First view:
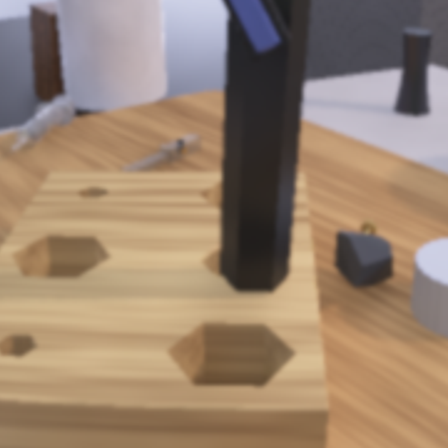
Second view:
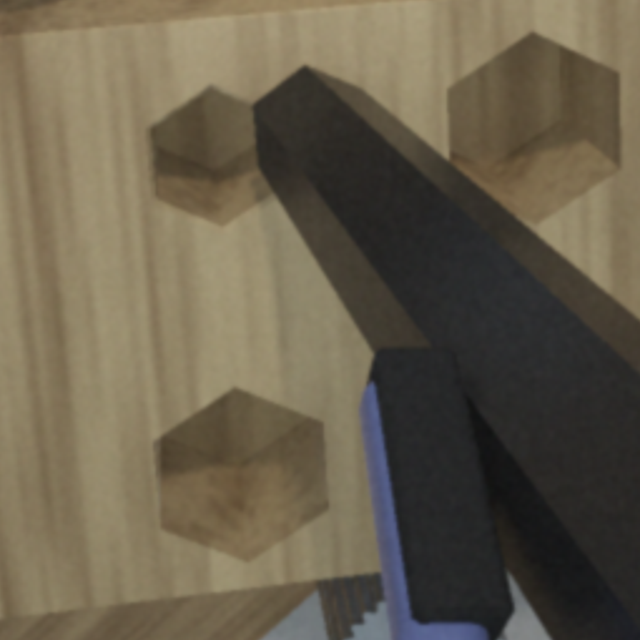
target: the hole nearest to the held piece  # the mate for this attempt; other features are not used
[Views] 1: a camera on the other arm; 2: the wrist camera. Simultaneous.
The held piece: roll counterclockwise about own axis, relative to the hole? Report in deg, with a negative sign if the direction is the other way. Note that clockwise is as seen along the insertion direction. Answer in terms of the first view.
+1
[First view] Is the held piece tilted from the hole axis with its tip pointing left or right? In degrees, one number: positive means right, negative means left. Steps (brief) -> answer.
Tip at (254, 274)
50 mm back along its center line: (262, 126)
If it were straight, that would be at (255, 118)
The difference has a component of 6.3 px right
At about 3.56 px/mm, that's 6.3 / 3.56 = 1.8 mm
Its back end leans asin(1.8 / 50) = 2° that way, so its tip points left
=> -2
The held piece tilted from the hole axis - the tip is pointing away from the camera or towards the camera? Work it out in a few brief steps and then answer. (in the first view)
If it were straight, the held piece would be seen about 62° from end-on
It's seen about 55° from end-on
Its back end leans 62 - 55 = 7° towards the camera, so its tip points away from the camera
=> Away
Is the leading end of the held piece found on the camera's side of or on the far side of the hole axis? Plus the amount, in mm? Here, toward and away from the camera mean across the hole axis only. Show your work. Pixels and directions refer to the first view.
The first view: tip at (254, 274), hole at (238, 259)
The second view: tip at (309, 127), hole at (217, 160)
Let g be the gap along the axis, d the offset away from the first view's camera, and s the offset to the right in the first view
s ≈ 5.0 mm
In the first view it looks -4.7 mm out along the axis: 0.89 g + 0.46 d = -4.7
In the second view it looks 16.0 mm across the axis (right is positive): -1.0 d + 0.05 s = 16.0
Solving: g = 2.9 mm, d = -15.8 mm
=> Camera's side, 15.8 mm
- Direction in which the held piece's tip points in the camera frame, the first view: [-0.07, 0.86, 0.50]
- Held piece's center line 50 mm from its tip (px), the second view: (432, 268)
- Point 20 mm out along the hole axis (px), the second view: (226, 215)
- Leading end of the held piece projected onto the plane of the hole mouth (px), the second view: (307, 121)
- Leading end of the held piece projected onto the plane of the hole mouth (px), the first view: (254, 282)
